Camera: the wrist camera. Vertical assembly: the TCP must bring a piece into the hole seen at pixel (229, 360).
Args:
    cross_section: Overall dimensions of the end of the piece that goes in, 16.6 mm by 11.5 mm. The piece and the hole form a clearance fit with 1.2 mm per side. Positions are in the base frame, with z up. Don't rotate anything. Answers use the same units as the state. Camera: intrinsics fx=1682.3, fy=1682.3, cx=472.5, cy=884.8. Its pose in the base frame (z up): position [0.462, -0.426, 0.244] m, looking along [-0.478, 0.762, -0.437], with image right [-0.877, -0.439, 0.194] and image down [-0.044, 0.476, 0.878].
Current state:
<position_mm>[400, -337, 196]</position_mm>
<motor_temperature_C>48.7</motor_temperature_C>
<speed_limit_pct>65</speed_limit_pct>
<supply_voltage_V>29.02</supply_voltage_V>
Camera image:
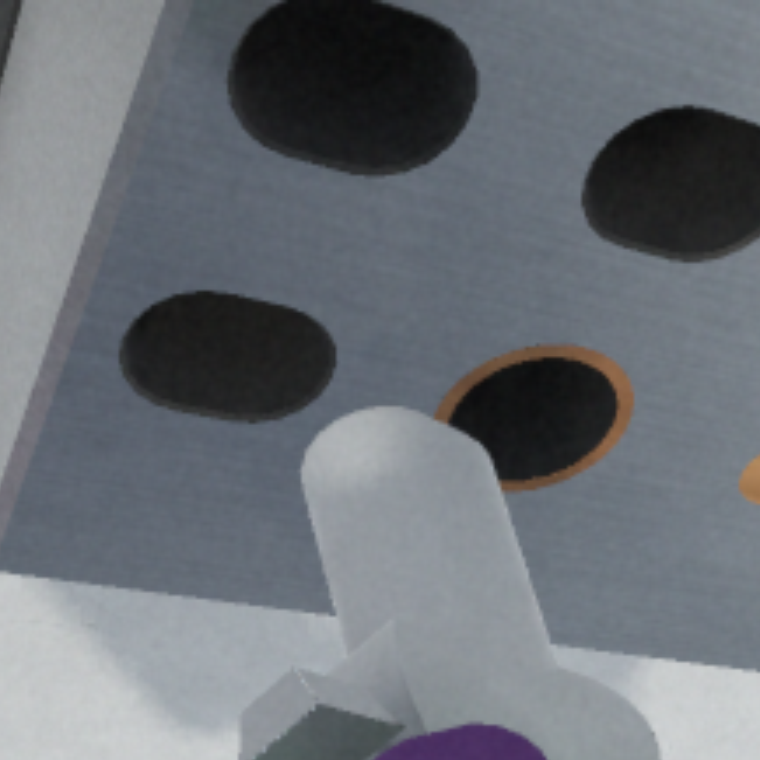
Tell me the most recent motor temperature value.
48.7 C

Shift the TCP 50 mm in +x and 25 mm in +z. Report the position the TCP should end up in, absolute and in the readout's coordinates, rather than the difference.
[450, -337, 221]
